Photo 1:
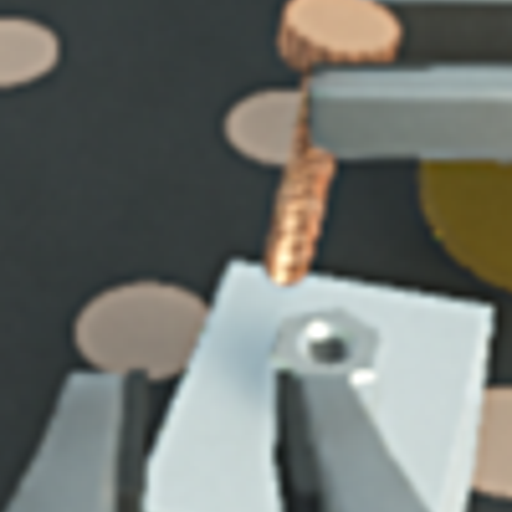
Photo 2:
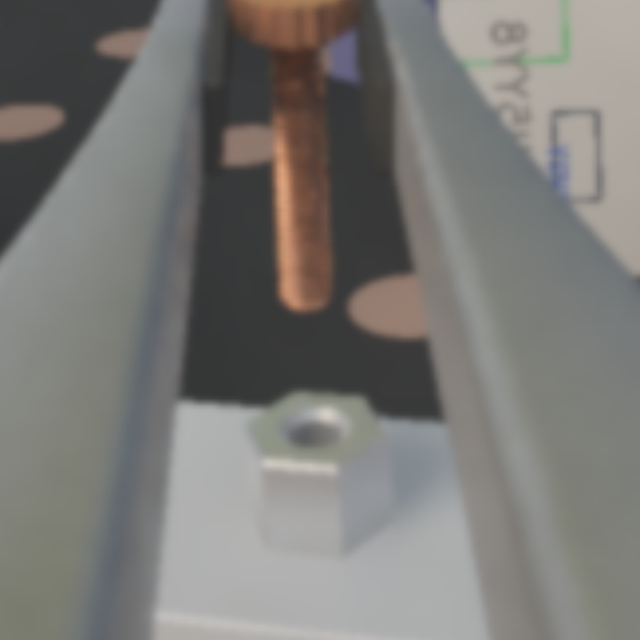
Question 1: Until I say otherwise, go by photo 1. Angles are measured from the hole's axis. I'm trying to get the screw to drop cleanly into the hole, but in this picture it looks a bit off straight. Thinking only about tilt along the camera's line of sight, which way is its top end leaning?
Away from the camera
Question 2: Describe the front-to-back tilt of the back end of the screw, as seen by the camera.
Leaning away from the camera
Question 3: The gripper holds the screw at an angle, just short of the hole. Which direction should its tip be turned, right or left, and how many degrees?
Right, 9 degrees
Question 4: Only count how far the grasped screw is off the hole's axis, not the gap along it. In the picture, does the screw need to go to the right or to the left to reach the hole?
It needs to go to the right.
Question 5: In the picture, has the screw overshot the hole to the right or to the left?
It has overshot to the left.
